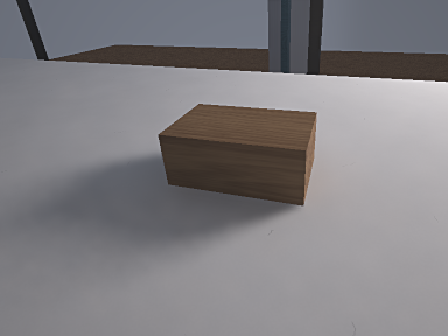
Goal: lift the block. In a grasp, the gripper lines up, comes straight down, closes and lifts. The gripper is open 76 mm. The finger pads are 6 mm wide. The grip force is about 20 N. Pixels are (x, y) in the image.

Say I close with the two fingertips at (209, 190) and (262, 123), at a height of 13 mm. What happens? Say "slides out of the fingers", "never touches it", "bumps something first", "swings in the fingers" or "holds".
holds
